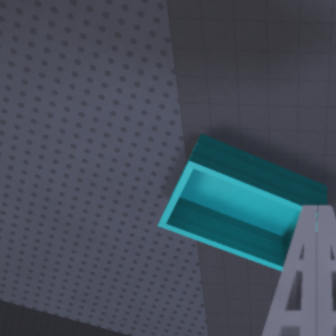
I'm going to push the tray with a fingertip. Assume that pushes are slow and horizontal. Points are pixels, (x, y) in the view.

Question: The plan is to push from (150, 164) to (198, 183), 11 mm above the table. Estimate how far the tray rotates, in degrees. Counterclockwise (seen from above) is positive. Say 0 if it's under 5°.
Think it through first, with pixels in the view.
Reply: In the view, it goes mostly right.
The center of mass is at (246, 201).
The push's line passes through the center of mass.
Pushing right, through the center of mass, slides it with almost no turn.
Answer: 0
